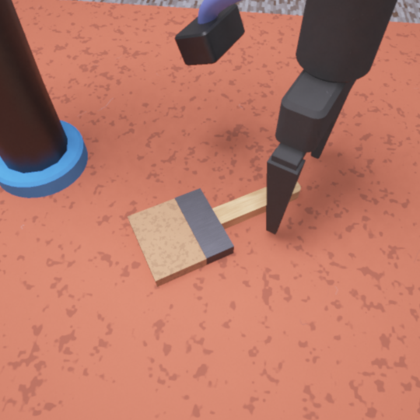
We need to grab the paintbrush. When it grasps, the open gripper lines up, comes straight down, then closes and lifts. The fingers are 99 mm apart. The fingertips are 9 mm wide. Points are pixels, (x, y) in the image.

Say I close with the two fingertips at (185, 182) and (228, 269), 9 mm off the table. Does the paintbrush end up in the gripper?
Yes
